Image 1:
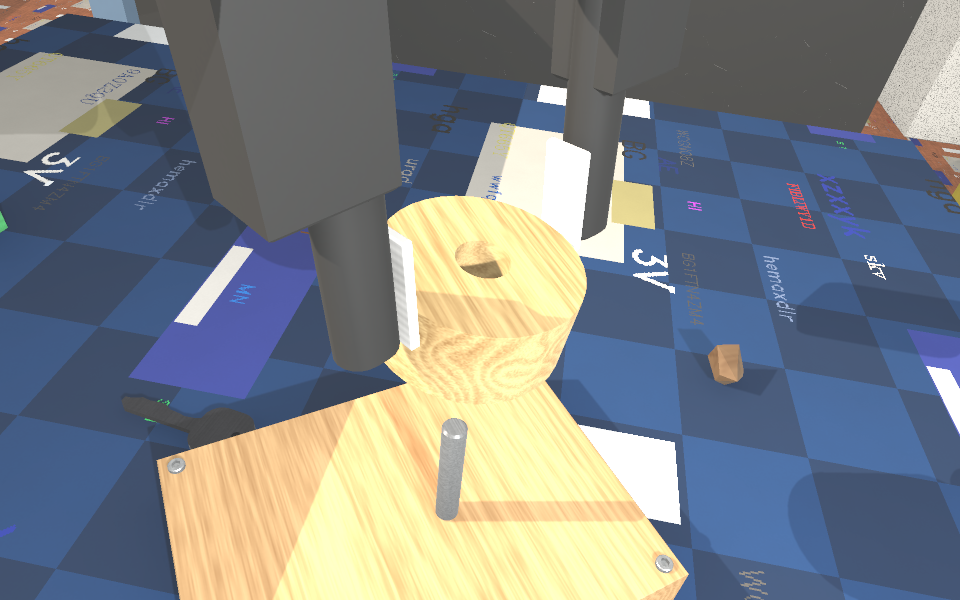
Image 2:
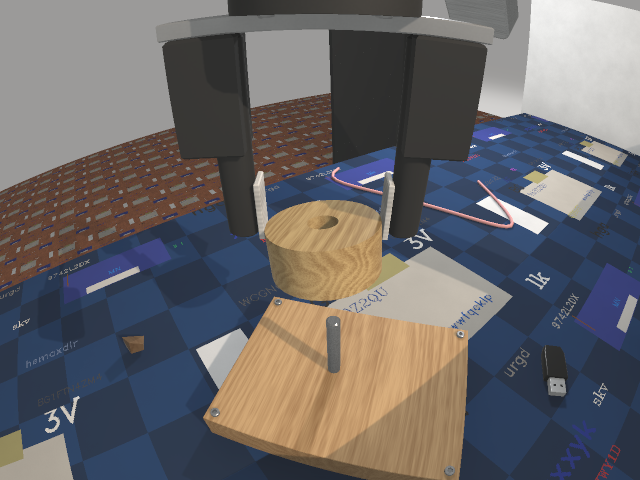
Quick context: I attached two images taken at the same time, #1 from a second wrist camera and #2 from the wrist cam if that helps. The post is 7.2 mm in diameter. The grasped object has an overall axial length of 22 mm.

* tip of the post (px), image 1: (454, 426)
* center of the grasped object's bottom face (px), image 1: (465, 326)
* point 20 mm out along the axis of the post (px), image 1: (459, 377)
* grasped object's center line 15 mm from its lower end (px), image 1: (477, 281)
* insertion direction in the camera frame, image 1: [-0.09, 0.75, 0.65]
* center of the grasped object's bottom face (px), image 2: (326, 267)
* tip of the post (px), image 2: (333, 320)
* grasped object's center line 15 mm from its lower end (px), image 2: (324, 236)
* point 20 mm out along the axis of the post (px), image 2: (332, 290)
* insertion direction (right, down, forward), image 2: [0.04, 0.83, 0.56]
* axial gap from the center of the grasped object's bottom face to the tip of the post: 35.2 mm
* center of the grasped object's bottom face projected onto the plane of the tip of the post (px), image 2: (328, 322)
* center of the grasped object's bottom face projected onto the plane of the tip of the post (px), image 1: (456, 418)
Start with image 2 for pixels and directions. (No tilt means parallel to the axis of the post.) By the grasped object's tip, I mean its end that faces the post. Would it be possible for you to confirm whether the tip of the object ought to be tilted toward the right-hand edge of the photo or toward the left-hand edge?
It ought to be tilted toward the left-hand edge.
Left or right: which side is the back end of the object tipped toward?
Left
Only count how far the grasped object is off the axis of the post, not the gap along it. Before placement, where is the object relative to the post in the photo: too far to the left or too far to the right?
It's too far to the left.
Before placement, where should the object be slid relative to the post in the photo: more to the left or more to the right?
It should be slid more to the right.
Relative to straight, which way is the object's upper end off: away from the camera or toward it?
Its upper end is off away from the camera.
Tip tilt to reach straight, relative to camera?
6.1° away from the camera.
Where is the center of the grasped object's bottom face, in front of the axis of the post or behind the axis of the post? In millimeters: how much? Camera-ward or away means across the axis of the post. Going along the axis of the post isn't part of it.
1.8 mm in front
